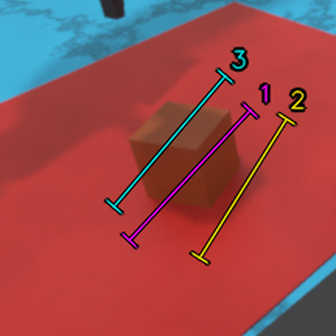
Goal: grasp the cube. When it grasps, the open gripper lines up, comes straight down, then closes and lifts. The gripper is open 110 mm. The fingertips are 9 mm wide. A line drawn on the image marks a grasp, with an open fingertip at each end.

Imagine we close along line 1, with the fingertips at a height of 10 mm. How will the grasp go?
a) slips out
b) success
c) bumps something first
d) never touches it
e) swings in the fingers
b
